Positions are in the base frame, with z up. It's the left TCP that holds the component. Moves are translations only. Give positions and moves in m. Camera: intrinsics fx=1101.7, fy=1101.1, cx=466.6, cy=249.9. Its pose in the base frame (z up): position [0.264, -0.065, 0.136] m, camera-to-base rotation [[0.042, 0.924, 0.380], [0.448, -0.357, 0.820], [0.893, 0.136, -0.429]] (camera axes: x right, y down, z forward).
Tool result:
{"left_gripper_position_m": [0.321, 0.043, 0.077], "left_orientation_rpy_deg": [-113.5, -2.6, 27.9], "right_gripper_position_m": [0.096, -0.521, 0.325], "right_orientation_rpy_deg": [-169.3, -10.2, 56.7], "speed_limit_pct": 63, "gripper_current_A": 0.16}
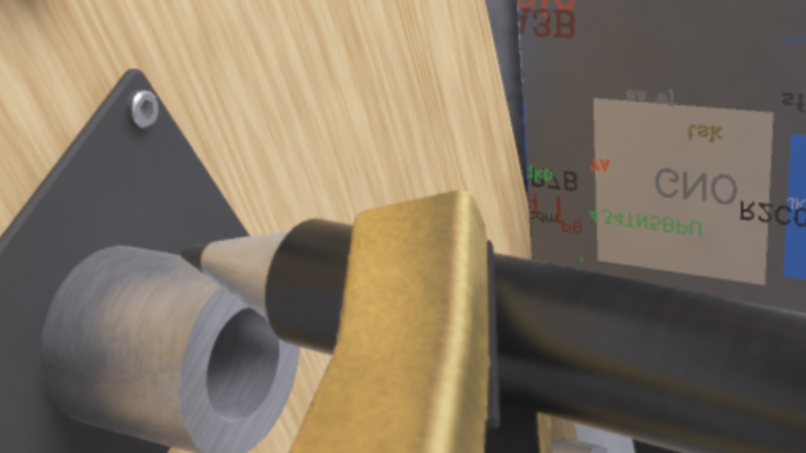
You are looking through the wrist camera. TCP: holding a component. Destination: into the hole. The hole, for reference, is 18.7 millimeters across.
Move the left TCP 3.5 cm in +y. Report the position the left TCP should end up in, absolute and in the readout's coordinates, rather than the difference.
[0.321, 0.078, 0.077]
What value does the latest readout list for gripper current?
0.16 A
